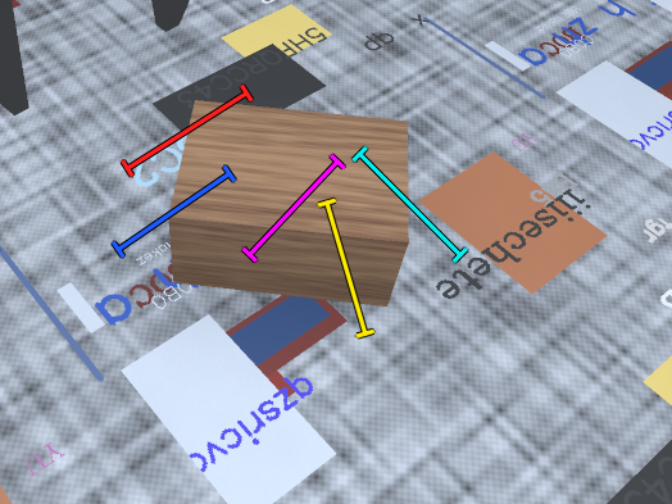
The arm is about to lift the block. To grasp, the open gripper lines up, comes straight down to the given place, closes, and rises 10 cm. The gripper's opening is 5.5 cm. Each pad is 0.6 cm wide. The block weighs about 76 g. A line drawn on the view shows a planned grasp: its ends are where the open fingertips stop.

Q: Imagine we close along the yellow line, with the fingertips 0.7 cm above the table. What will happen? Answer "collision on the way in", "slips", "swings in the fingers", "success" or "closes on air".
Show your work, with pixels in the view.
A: Open fingertips: (326, 202) and (365, 333)
Way in: a finger hits the block at (329, 149).
Answer: collision on the way in
